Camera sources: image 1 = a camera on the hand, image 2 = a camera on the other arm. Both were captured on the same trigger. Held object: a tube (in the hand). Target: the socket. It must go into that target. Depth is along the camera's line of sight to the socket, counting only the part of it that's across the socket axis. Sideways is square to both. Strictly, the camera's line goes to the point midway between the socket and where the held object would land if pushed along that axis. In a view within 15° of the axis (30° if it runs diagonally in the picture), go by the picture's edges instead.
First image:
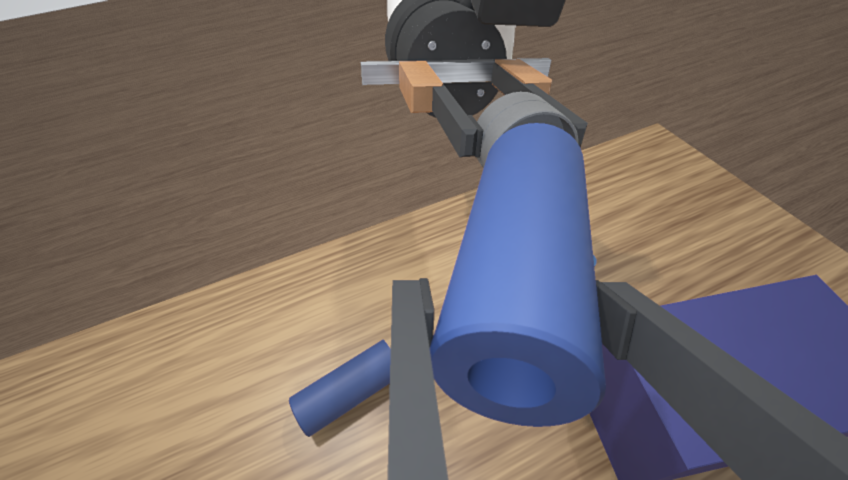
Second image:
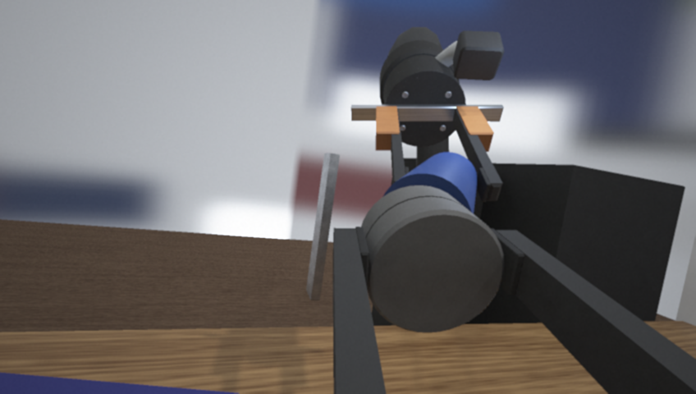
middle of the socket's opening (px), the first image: (533, 157)
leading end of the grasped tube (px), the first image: (533, 168)
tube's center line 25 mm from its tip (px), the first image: (528, 207)
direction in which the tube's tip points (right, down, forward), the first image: [0.26, -0.62, 0.74]
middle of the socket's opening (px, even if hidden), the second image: (413, 238)
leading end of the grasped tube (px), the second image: (422, 219)
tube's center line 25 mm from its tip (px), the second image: (432, 203)
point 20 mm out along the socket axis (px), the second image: (401, 217)
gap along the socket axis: 12.7 mm
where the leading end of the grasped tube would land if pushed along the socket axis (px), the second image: (433, 233)
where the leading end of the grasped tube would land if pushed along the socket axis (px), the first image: (519, 153)

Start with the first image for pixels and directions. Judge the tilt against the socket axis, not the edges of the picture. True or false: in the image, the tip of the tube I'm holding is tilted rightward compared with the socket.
True

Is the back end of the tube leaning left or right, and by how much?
Left, 20°

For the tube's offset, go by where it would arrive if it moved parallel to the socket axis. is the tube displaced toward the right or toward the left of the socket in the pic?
toward the left

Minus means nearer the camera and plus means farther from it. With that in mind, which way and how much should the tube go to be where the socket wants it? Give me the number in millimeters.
+6.0 mm

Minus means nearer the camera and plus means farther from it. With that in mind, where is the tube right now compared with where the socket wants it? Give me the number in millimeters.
-6.0 mm

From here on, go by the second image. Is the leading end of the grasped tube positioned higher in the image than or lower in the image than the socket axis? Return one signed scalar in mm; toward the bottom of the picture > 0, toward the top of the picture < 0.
-1.9

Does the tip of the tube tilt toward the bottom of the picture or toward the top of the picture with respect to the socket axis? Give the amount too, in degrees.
up, 4 degrees

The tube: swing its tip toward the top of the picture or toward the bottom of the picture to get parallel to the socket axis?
down
